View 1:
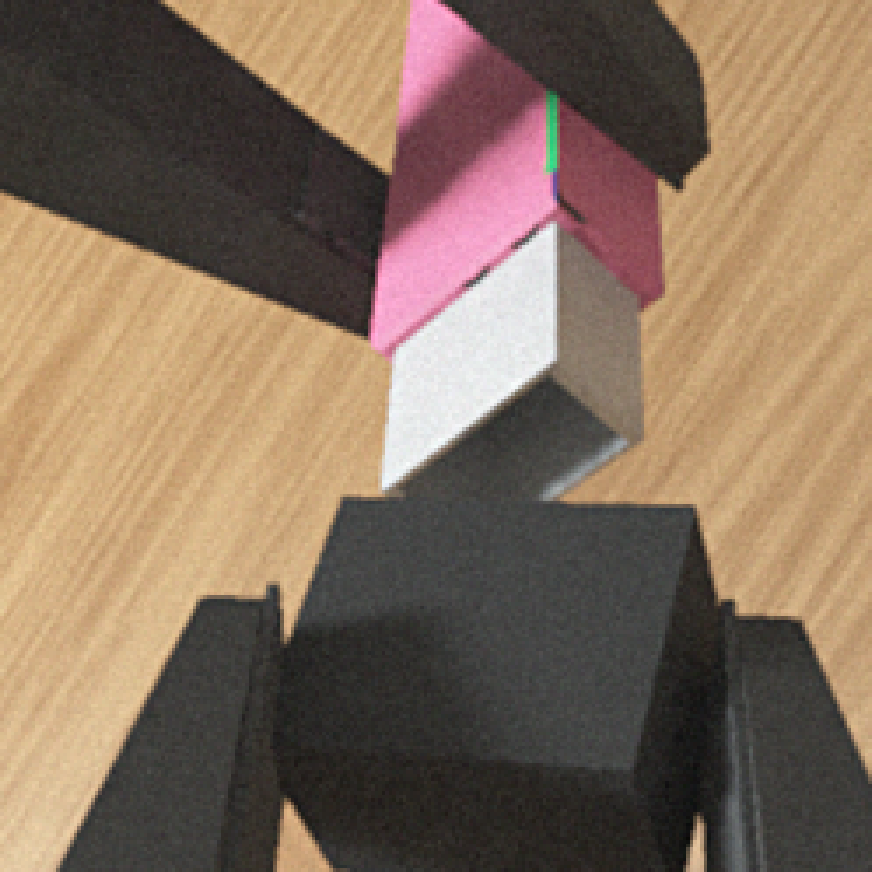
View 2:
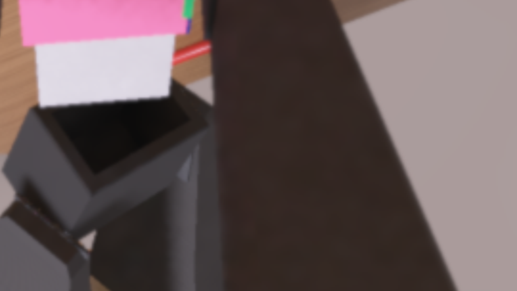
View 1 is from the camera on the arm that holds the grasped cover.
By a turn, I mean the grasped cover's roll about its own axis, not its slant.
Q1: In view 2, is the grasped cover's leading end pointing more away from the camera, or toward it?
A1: toward
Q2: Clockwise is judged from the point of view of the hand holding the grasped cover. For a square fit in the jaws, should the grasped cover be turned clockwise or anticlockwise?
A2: clockwise
